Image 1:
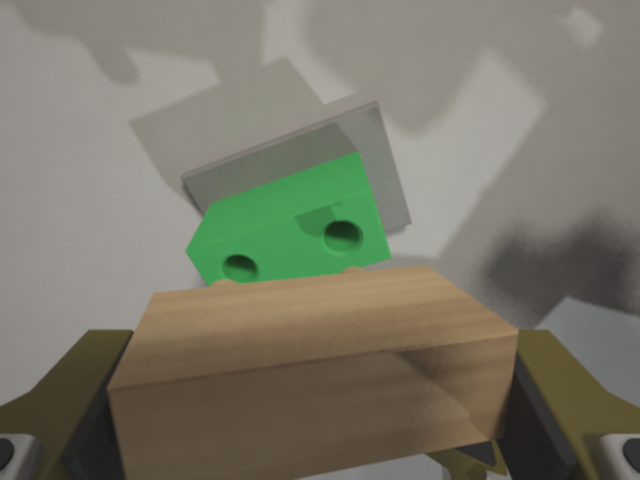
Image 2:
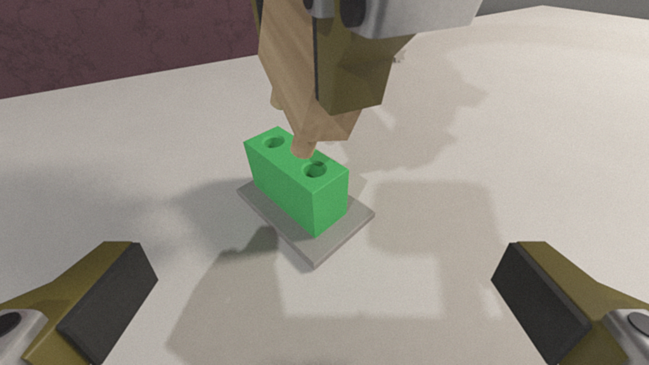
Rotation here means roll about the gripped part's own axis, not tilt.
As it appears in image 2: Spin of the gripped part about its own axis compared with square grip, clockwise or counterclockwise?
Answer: Counterclockwise
